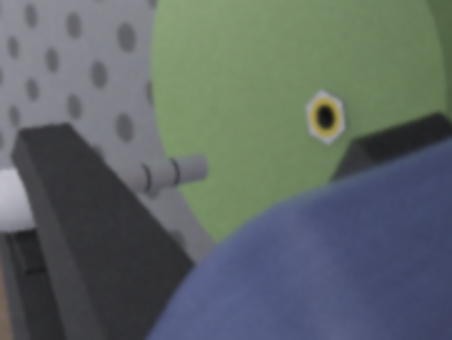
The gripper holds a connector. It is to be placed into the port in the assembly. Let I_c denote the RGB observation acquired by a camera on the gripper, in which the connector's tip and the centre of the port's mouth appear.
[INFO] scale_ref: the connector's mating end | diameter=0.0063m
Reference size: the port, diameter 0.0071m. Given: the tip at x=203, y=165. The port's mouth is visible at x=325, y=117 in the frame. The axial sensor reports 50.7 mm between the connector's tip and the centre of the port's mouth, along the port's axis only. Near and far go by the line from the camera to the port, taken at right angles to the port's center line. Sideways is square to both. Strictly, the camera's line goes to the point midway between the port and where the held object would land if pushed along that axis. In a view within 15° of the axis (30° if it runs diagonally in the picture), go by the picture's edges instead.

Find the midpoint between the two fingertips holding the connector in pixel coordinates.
x=28, y=174
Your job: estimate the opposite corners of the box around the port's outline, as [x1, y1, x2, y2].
[315, 104, 335, 130]
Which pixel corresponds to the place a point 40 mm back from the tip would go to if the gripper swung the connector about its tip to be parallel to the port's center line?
x=58, y=211
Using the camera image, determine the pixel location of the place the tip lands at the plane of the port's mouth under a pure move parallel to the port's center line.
x=326, y=117
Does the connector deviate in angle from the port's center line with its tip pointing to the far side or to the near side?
near side
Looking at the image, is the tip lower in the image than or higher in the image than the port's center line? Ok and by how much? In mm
lower, 0.2 mm
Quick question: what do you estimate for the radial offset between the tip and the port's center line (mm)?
0.3 mm
